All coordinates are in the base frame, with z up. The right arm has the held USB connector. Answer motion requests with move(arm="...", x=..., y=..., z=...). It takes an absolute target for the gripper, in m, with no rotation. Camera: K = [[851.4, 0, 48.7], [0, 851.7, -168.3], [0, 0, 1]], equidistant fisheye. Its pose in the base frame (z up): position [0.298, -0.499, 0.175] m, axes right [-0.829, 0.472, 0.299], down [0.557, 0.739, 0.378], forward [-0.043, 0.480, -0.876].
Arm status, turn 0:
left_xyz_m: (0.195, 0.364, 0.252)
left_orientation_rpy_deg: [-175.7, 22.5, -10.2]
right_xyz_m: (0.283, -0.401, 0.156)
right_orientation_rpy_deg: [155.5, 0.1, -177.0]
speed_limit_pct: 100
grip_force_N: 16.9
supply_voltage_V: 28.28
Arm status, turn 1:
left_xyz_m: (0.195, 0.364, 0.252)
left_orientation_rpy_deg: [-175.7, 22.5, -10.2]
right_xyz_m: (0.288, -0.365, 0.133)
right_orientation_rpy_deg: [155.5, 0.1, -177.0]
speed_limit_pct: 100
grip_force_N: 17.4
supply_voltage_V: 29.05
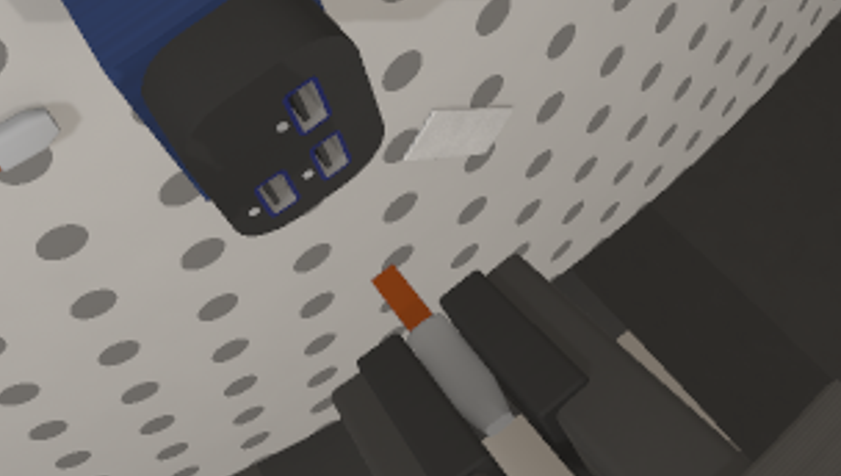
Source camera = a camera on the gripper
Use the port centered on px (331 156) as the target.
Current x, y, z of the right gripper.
(0.288, -0.365, 0.133)
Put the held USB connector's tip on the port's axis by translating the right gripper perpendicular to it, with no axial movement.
move(arm="right", x=0.282, y=-0.363, z=0.133)
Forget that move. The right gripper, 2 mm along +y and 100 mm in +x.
move(arm="right", x=0.388, y=-0.363, z=0.133)
